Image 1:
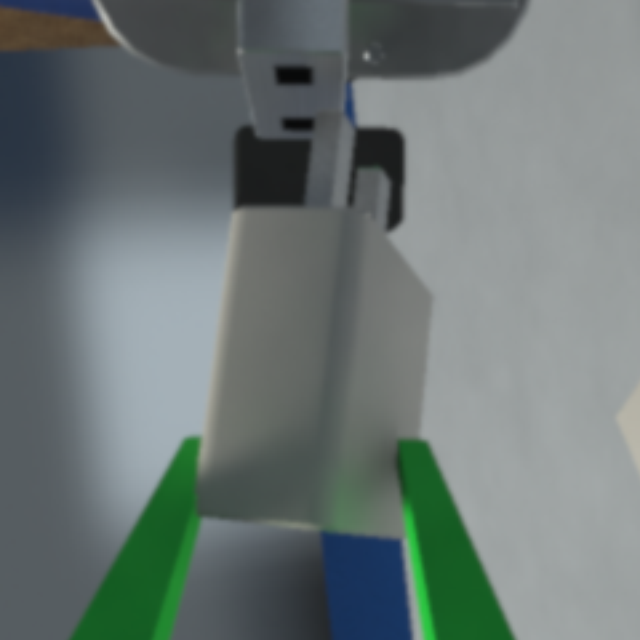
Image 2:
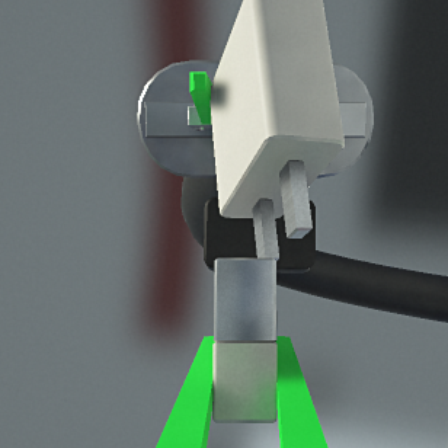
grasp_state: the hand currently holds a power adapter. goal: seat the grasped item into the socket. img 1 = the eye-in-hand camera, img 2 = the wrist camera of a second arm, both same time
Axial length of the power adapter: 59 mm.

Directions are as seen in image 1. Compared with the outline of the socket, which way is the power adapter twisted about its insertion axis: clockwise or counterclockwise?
It's twisted counterclockwise.
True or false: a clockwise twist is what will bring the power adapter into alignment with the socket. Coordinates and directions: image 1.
True
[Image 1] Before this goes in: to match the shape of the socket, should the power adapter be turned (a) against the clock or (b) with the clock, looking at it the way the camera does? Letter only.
b
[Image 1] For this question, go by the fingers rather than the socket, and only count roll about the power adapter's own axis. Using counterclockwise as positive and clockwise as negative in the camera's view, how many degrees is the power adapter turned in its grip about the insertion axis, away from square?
+18.0°
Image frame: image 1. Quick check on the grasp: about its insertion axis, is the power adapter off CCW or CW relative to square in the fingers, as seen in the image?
CCW
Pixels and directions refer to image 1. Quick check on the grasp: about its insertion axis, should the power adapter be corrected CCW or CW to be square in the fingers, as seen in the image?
CW
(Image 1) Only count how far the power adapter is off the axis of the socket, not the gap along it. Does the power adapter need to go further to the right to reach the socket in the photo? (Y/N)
N
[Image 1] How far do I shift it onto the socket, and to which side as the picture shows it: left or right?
9.4 mm to the left
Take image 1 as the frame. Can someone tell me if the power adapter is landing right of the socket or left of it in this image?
It's landing right of it.
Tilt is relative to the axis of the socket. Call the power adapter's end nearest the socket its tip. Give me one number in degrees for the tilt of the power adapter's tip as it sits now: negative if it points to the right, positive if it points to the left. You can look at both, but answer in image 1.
-5.6°
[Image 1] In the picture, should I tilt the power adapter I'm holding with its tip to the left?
Yes
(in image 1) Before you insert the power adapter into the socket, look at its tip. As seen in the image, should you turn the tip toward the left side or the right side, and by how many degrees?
The left side, 5.6 degrees
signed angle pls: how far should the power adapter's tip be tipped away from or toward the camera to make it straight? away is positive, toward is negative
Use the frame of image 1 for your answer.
-6.0°
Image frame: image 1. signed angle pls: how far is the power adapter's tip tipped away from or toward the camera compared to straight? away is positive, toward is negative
+6.0°
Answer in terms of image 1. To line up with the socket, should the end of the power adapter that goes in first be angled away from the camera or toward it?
toward
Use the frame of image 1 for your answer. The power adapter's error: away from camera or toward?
Away from the camera.
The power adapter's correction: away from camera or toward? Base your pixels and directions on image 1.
Toward the camera.
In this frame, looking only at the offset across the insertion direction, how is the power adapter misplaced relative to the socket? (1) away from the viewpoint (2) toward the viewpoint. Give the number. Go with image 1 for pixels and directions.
1
